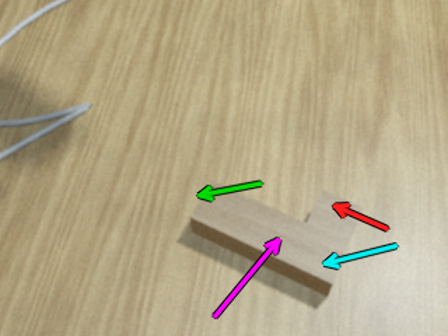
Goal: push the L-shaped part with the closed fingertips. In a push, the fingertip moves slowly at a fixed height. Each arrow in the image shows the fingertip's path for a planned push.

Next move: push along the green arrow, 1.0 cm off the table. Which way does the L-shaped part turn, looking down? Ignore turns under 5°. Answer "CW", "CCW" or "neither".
CCW

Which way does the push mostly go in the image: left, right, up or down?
left

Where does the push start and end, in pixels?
From (260, 183) to (199, 195)
